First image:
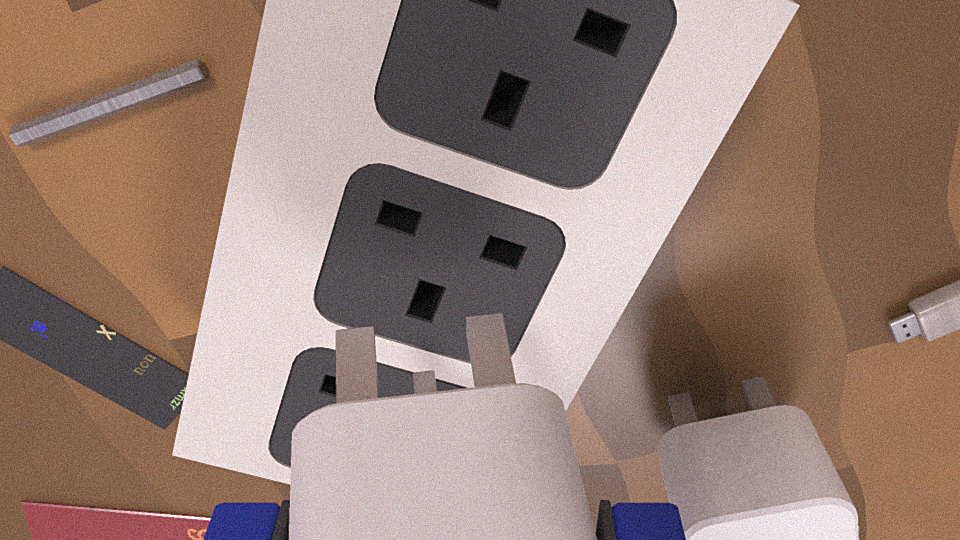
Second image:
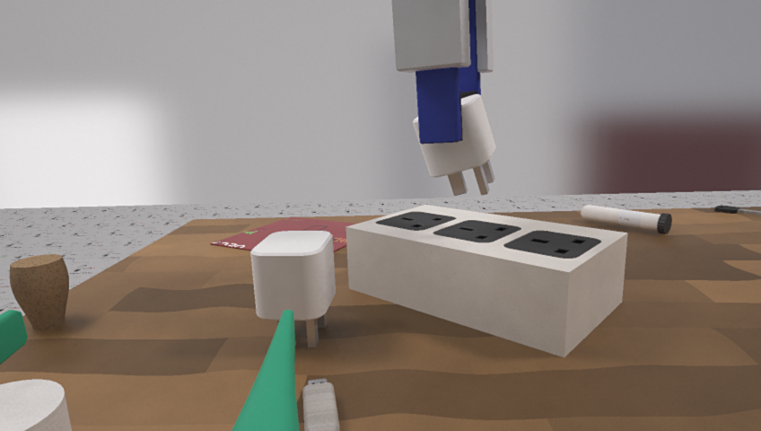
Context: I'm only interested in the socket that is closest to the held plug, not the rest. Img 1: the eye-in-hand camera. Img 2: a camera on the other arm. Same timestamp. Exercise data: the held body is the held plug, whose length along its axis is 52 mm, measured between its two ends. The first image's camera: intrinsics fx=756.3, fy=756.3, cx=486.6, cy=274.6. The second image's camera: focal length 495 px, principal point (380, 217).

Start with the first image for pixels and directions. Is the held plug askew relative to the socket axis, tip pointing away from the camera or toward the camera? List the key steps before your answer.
Tip at (422, 358)
30 mm back along its center line: (439, 515)
If it were straight, that would be at (407, 487)
The difference has a component of 33.3 px away from the camera
At about 4.48 px/mm, that's 33.3 / 4.48 = 7.4 mm
Its rear end leans asin(7.4 / 30) = 14° that way, so its tip points toward the camera
=> Toward
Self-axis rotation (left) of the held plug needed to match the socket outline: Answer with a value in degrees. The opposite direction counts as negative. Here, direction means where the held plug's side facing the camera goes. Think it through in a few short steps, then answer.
Across its tip, its midline runs from (343, 367) to (499, 350)
Matched to the socket, that would run from (345, 350) to (494, 366)
So it's rolled about 20° left
=> -20
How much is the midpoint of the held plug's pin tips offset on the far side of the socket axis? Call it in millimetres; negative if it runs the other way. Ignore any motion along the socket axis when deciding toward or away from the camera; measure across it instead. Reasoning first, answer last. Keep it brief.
The first image: tip at (422, 358), socket at (436, 273)
The second image: tip at (473, 190), socket at (477, 230)
Let g be the gap along the axis, d the offset away from the first image's camera, and s the offset to the right in the first image
s ≈ -0.8 mm
In the first image it looks 15.6 mm out along the axis: 0.54 g + 0.84 d = 15.6
In the second image it looks 23.5 mm out along the axis: 0.97 g + 0.08 d - 0.24 s = 23.5
Solving: g = 23.8 mm, d = 3.3 mm
=> 3.3
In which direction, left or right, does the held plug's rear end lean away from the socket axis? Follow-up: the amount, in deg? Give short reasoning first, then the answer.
Tip at (422, 358)
30 mm back along its center line: (439, 515)
If it were straight, that would be at (407, 487)
The difference has a component of 35.9 px right
At about 6.6 px/mm, that's 35.9 / 6.6 = 5.4 mm
Its rear end leans asin(5.4 / 30) = 10° that way, so its tip points left
=> 10° right
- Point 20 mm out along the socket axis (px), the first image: (430, 332)
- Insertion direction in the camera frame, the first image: [0.00, -0.54, 0.84]
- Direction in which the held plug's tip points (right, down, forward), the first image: [-0.14, -0.74, 0.66]
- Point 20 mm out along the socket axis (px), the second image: (477, 197)
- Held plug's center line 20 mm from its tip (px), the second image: (463, 159)
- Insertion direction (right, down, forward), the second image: [0.03, 0.97, 0.23]
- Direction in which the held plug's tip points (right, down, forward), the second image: [0.34, 0.91, 0.25]
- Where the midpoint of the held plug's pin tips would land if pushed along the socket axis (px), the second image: (472, 229)
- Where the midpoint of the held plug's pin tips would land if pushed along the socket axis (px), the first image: (431, 286)
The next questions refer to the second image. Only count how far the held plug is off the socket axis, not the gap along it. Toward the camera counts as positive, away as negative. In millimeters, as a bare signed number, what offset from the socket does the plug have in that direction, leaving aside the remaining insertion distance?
-1.8
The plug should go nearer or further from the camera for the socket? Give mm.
Nearer, 1.8 mm.
